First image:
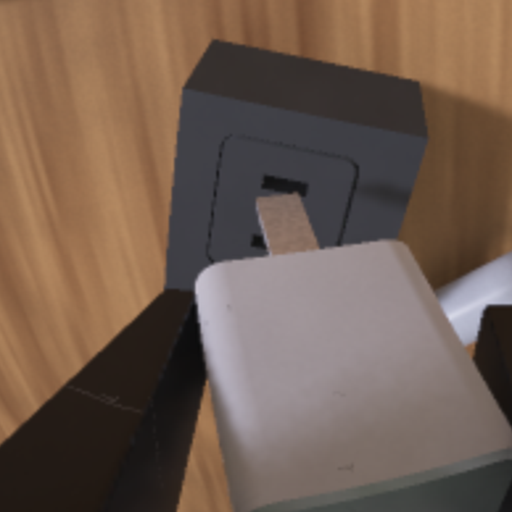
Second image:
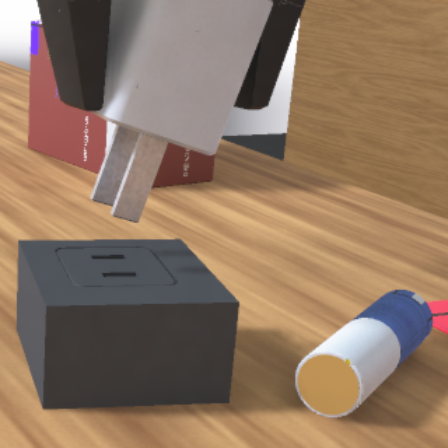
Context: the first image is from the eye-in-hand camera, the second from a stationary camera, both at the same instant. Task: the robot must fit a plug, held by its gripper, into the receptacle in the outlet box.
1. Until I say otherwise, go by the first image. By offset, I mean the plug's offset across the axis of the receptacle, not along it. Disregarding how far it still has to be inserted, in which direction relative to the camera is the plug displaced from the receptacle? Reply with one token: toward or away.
toward
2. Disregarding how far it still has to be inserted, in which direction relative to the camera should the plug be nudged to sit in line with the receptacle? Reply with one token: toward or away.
away
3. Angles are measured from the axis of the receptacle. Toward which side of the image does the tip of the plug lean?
Left
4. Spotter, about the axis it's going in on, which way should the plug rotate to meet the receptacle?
Clockwise
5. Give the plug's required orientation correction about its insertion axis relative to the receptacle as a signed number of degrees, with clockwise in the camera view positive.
10°
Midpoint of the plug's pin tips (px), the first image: [276, 232]
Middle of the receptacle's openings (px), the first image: [278, 216]
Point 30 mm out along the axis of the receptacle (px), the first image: [252, 344]
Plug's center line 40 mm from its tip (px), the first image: [349, 449]
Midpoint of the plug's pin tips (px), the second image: [113, 211]
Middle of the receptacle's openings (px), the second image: [114, 265]
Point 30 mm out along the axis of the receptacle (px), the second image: [121, 127]
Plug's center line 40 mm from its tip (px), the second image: [178, 32]
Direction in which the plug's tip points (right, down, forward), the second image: [-0.33, 0.90, 0.27]
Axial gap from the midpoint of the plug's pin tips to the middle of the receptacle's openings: 10.9 mm
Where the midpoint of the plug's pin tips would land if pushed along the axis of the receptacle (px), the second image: [110, 258]
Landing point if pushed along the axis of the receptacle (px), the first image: [285, 192]
